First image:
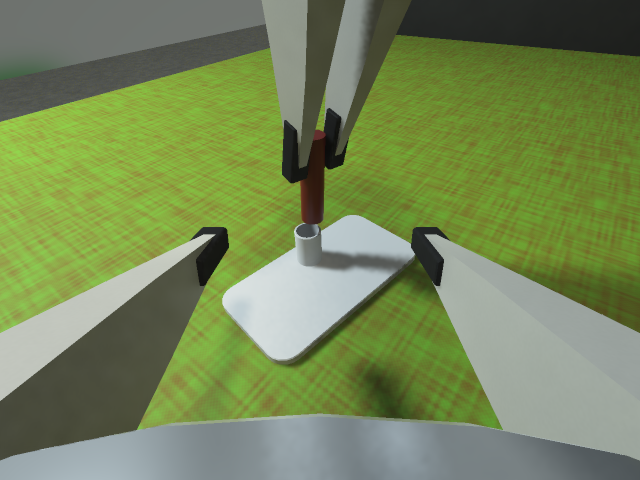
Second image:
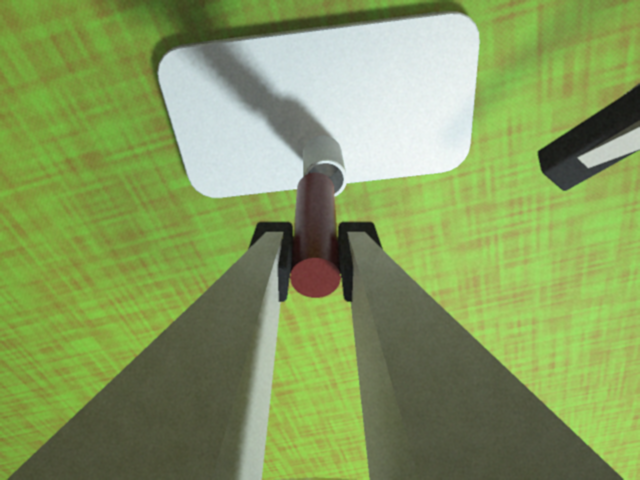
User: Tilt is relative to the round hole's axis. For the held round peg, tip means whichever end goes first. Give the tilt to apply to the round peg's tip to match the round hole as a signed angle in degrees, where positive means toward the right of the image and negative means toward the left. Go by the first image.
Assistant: +2°
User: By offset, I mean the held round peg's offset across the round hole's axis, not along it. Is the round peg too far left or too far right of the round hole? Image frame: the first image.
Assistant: right
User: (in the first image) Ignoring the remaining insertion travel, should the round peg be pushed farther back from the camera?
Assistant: No.
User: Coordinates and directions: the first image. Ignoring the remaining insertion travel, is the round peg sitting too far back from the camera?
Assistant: Yes.
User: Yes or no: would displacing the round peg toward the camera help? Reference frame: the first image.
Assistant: Yes
